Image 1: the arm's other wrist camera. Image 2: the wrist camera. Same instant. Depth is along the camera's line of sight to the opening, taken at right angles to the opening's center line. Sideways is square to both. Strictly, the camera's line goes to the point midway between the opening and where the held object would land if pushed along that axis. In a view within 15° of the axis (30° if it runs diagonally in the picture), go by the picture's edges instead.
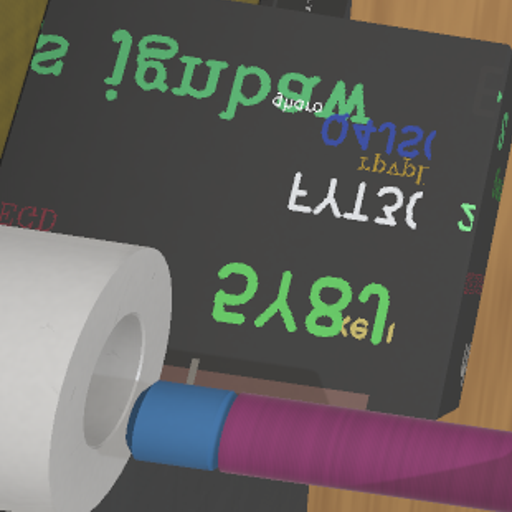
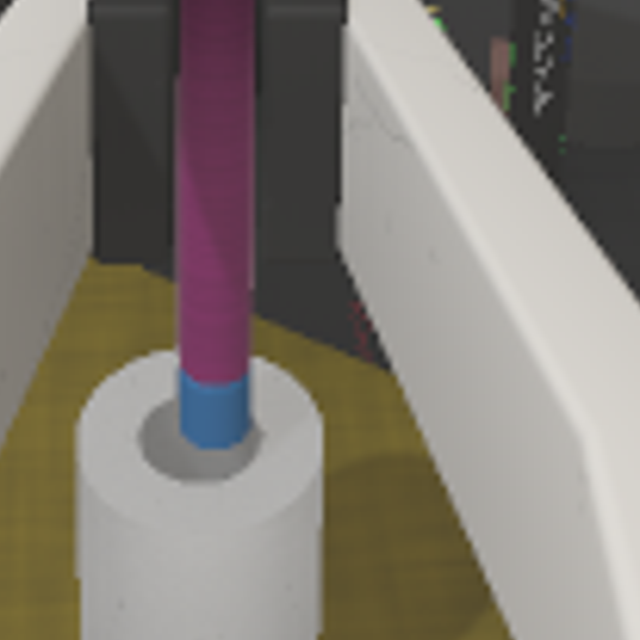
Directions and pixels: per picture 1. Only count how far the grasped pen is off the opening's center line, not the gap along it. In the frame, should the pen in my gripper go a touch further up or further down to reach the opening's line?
up

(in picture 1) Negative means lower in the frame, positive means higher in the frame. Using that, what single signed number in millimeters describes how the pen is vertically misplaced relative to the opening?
-3.1 mm

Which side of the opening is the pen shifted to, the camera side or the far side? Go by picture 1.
The camera side, 1.6 mm.
